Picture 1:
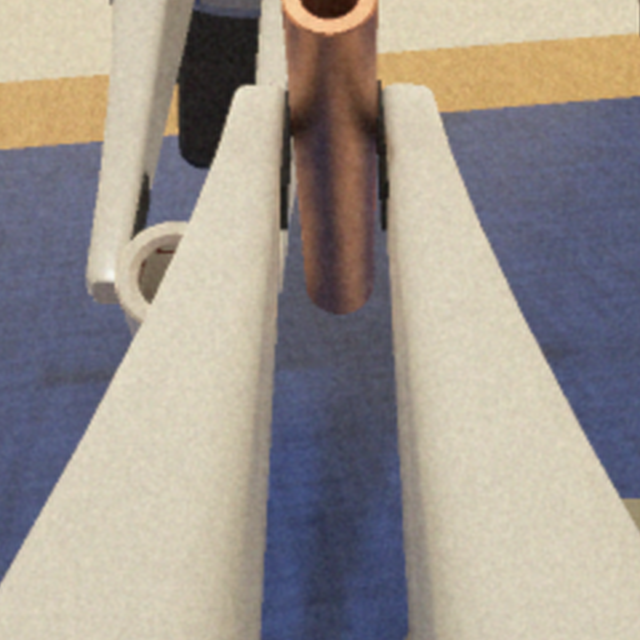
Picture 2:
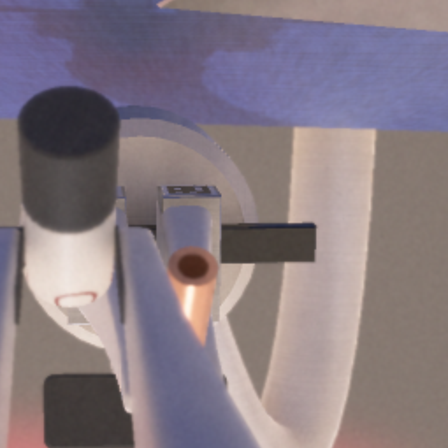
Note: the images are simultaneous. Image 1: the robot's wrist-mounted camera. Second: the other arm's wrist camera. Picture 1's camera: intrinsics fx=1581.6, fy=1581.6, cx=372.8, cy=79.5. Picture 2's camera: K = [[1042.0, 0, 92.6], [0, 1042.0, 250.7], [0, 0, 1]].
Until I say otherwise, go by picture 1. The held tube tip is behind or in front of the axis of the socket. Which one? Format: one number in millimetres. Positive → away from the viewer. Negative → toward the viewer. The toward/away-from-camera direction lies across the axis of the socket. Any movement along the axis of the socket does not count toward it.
-4.7

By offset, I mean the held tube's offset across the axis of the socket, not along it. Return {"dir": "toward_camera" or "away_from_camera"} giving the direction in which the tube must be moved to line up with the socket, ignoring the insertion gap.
{"dir": "away_from_camera"}

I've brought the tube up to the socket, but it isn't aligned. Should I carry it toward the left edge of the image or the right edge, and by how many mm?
The left edge, 19.3 mm

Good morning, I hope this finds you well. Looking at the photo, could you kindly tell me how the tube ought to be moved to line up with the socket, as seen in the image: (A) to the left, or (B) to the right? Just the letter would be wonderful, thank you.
A

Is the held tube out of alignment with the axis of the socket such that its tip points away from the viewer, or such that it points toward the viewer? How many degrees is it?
0°
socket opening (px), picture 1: (172, 274)
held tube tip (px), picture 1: (340, 282)
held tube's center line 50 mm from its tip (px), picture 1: (332, 78)
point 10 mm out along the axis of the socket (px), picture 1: (162, 241)
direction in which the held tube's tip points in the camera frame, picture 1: [0.00, 0.48, 0.88]
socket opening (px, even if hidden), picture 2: (69, 272)
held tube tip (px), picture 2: (193, 266)
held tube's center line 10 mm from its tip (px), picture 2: (187, 301)
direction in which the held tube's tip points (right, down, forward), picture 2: [0.01, -0.60, -0.80]
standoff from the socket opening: 0.2 mm
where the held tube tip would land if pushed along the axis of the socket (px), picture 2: (193, 265)
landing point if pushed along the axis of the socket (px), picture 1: (340, 282)

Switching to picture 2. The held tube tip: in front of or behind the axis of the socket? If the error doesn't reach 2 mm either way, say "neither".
behind

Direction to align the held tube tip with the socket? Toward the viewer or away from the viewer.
toward
